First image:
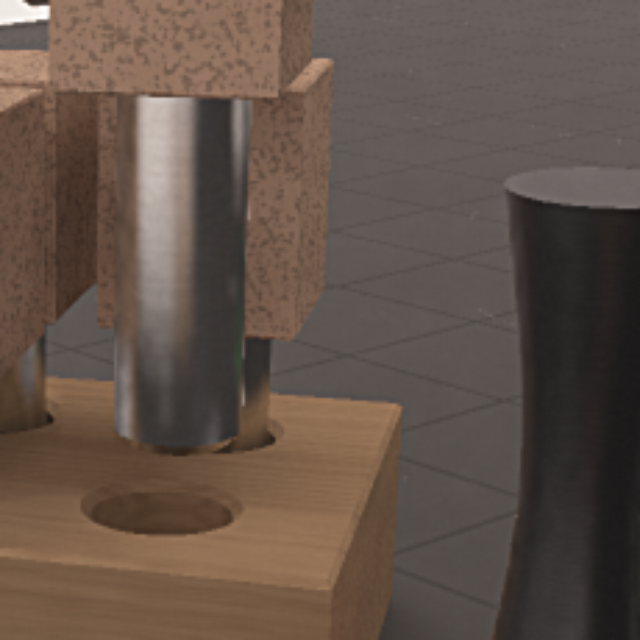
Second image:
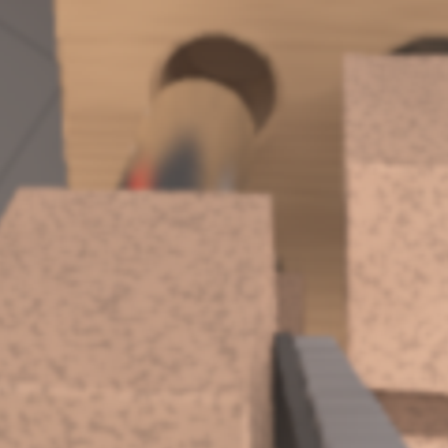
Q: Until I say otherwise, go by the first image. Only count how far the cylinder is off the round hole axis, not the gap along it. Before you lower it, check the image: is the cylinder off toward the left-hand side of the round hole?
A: No

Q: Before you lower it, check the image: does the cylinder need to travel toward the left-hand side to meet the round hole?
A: Yes

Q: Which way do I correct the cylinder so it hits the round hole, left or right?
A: left

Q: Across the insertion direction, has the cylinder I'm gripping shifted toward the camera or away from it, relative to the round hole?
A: It has shifted away from the camera.

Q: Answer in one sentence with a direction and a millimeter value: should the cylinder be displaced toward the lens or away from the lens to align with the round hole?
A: It should be displaced 1.3 mm toward the lens.
